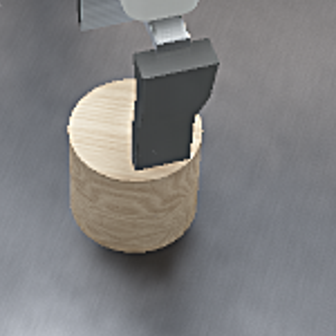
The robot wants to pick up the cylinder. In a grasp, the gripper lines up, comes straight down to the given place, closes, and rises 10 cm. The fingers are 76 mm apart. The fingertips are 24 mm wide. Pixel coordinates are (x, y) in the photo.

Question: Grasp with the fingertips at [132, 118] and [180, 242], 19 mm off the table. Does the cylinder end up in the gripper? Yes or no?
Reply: Yes
